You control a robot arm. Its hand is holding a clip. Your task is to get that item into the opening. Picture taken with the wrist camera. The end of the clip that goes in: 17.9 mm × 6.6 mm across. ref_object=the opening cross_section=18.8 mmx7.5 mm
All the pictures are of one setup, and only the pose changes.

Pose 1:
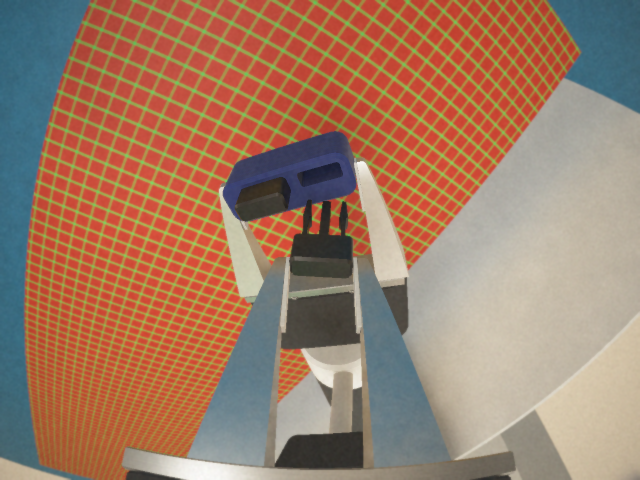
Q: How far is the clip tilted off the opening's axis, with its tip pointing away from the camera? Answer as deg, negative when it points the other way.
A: -1
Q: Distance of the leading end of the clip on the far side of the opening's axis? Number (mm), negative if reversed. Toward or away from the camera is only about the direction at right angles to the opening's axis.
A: 11
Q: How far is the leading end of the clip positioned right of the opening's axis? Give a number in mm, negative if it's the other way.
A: 4
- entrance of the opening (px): (319, 174)
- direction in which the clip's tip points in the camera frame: [0.08, -0.67, 0.74]

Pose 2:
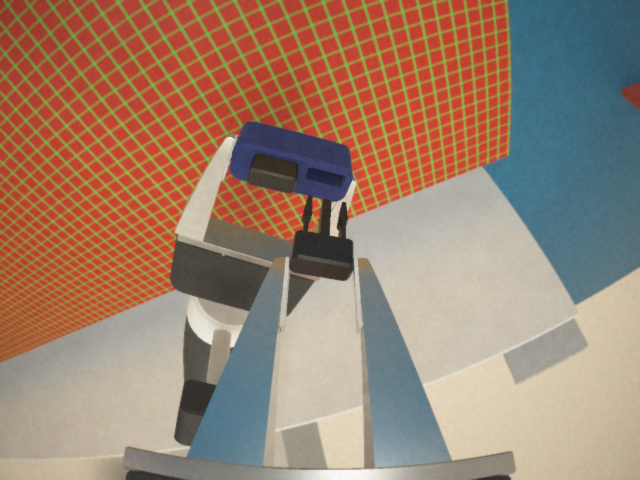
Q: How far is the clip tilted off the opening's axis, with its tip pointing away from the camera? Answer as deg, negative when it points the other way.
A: 1
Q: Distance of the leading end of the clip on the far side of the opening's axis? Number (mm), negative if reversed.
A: -5
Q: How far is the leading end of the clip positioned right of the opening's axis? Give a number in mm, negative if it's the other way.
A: 0
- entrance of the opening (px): (325, 177)
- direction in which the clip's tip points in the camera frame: [0.07, -0.69, 0.72]

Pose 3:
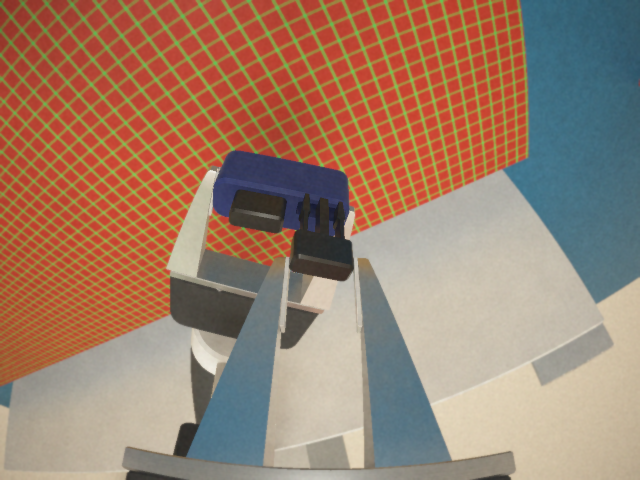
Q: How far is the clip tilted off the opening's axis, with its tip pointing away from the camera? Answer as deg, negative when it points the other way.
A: 0
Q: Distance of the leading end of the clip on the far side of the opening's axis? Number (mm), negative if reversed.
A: -6
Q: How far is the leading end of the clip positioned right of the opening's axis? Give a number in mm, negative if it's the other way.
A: 1
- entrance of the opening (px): (318, 211)
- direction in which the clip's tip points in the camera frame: [0.02, -0.71, 0.70]

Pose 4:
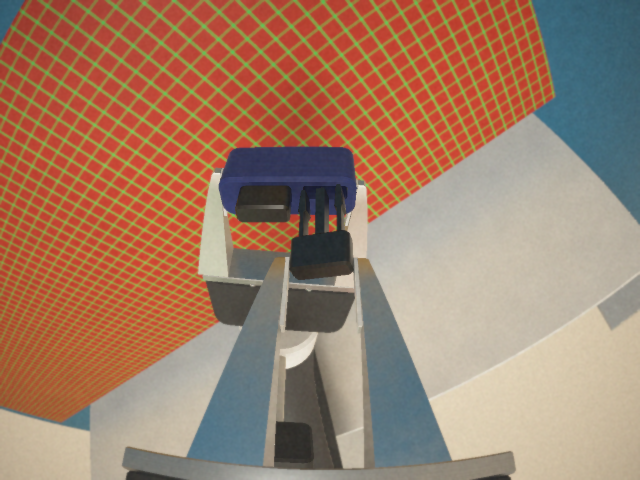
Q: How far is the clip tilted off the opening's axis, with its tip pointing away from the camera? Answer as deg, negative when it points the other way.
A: -9
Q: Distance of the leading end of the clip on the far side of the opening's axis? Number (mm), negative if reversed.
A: -5
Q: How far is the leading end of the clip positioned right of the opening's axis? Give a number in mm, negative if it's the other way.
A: -1
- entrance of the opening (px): (325, 192)
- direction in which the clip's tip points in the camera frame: [0.02, -0.85, 0.53]

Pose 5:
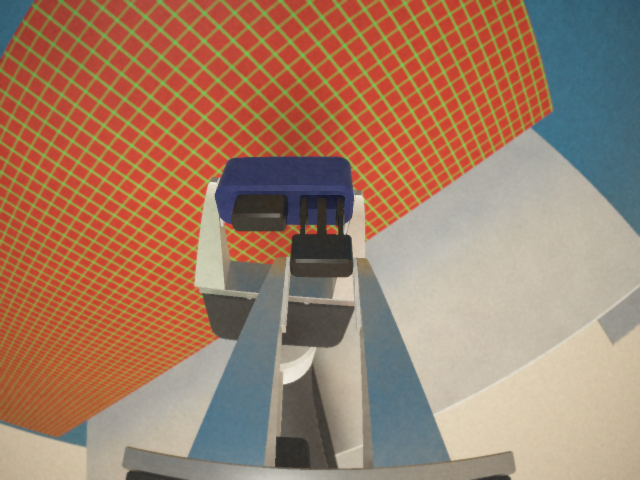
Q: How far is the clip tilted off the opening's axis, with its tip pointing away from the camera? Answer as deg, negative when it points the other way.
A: 0
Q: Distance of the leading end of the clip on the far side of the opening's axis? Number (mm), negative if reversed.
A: 0
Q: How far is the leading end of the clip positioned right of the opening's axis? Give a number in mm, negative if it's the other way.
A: 0
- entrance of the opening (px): (322, 202)
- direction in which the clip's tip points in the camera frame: [0.02, -0.71, 0.70]

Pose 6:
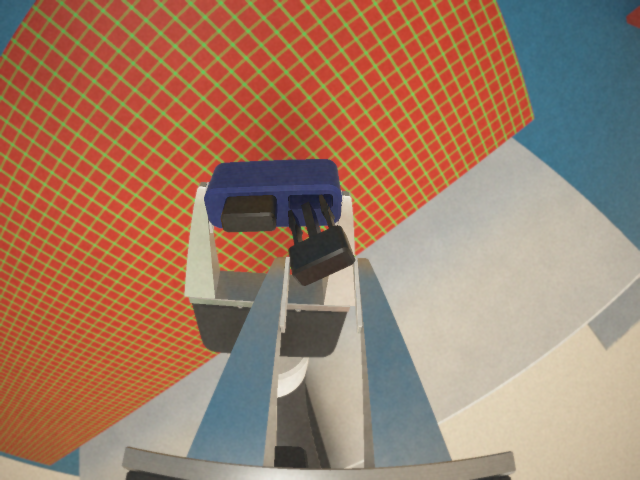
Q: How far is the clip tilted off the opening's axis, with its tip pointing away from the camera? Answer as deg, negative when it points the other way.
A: 0
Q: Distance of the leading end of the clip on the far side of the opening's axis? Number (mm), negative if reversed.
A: 1
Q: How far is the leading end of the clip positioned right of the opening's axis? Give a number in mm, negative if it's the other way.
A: -1
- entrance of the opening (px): (310, 201)
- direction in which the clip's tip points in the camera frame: [-0.17, -0.65, 0.74]

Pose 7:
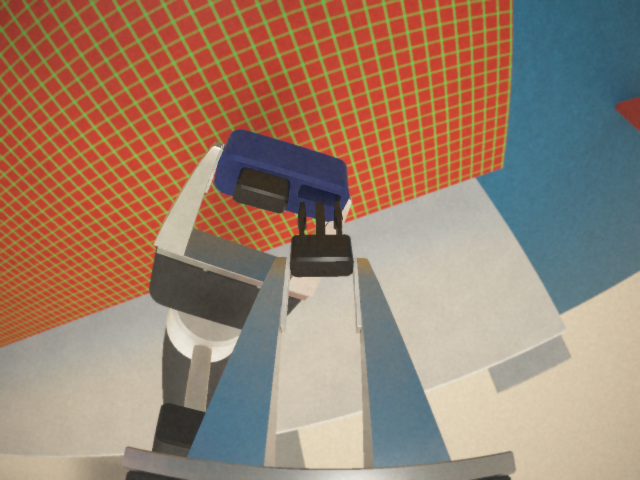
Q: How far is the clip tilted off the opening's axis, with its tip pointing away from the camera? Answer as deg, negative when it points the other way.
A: 5
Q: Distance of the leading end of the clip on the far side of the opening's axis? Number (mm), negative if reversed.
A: 0
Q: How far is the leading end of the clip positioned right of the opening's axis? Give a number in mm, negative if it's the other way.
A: 0
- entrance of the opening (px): (319, 196)
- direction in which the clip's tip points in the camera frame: [-0.01, -0.65, 0.76]

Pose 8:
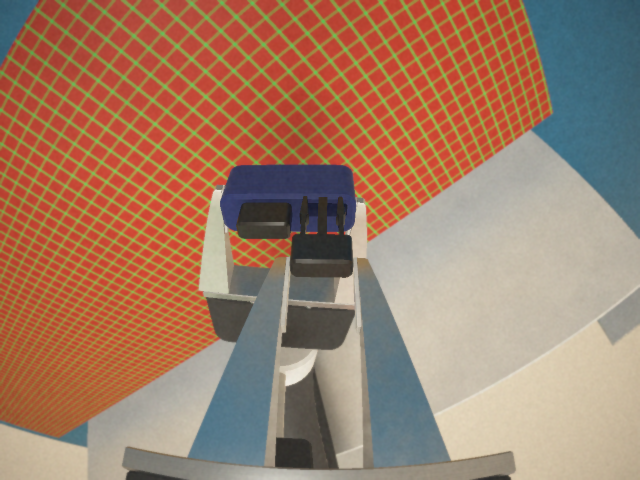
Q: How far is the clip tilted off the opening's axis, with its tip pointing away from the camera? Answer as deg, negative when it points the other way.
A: -1
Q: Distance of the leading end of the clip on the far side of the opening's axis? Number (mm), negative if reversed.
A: -5
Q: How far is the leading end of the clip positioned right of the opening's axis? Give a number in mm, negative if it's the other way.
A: -1
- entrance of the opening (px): (325, 209)
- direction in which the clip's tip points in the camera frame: [0.03, -0.72, 0.69]
